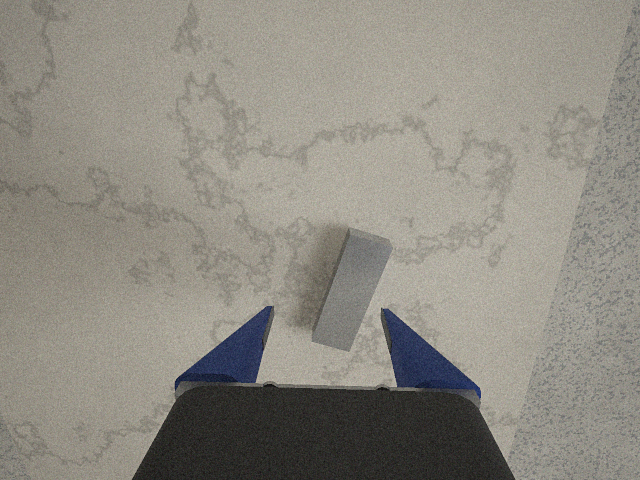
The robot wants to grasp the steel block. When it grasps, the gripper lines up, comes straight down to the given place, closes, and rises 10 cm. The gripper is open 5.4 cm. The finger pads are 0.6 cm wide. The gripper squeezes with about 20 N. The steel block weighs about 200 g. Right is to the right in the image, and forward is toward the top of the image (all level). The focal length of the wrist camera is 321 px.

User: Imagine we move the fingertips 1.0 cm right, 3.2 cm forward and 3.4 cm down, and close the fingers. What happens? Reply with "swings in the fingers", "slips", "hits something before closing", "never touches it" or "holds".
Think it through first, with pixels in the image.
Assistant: Open fingertips: (299, 229) and (393, 231)
Their height above the table: 0.7 cm
Way in: clear.
The fingers overlap it by 0.6 cm from their tips.
They meet a corner or a slope.
That's too steep for friction to hold.
Answer: slips

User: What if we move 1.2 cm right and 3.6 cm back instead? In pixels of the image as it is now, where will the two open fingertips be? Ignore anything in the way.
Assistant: (299, 368) and (398, 370)

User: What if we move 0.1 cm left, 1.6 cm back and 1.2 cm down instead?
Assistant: (277, 323) and (373, 326)
